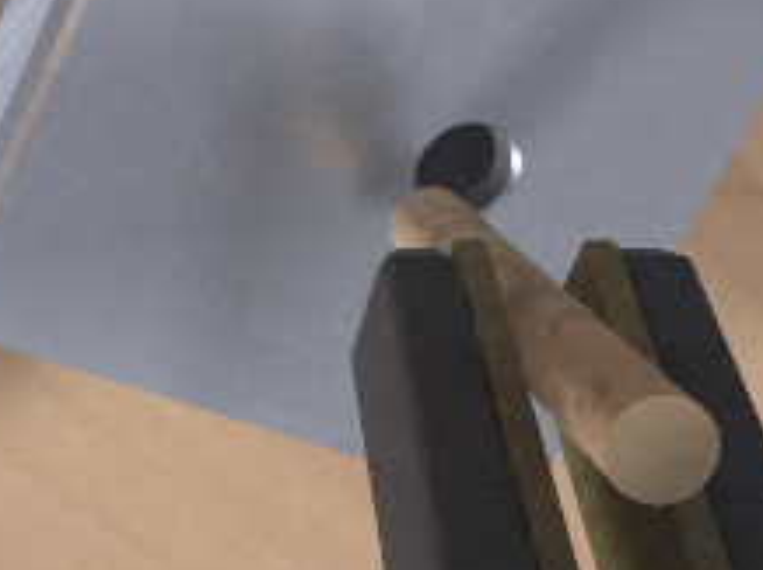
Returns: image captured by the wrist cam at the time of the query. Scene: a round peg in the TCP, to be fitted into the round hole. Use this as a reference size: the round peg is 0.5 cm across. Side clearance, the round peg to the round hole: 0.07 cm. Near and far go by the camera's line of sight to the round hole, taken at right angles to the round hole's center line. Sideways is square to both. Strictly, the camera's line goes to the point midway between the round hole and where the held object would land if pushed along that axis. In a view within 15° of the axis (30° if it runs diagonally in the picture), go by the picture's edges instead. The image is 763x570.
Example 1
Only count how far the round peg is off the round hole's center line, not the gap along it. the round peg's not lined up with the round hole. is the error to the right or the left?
to the left
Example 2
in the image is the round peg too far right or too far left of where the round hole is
too far left
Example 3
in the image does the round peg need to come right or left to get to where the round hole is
right
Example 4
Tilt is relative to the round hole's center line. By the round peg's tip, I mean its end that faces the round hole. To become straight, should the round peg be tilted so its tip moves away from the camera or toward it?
It should be tilted so its tip moves toward the camera.
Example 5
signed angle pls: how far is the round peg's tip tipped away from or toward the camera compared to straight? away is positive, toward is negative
+10.3°
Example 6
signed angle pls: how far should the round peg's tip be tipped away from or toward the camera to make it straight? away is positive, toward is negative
-10.3°
